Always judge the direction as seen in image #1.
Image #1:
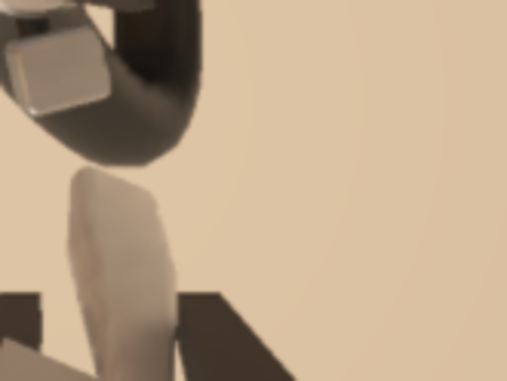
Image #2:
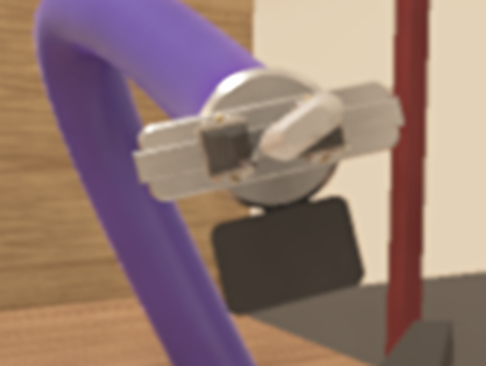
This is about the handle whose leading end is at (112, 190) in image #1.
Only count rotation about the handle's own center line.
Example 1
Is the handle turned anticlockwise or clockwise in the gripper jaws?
clockwise
